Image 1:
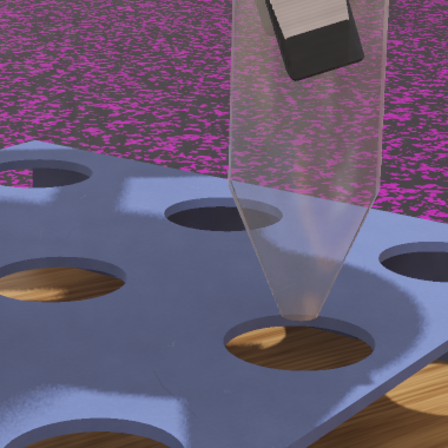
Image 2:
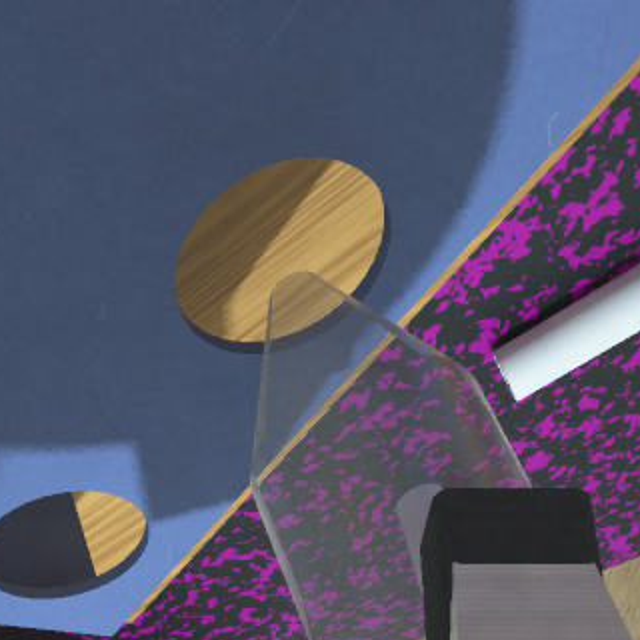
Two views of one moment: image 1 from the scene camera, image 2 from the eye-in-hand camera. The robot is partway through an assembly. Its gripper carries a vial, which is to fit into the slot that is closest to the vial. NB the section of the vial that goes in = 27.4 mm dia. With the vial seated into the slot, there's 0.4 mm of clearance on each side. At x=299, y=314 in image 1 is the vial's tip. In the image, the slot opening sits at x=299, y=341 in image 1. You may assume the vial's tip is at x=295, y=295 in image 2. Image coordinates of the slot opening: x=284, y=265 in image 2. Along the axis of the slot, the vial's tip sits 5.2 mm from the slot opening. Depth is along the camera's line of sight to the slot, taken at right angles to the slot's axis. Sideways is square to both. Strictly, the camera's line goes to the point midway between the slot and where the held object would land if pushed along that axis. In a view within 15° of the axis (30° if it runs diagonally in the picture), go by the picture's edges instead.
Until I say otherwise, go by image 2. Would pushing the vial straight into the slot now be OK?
Yes. It's lined up and straight, so push it straight in.
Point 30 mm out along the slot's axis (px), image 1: x=305, y=185
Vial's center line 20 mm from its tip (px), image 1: x=303, y=210
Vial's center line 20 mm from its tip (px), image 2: x=351, y=418
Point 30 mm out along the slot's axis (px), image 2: x=367, y=450
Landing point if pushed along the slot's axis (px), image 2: x=282, y=265
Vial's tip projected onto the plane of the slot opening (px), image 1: x=298, y=341
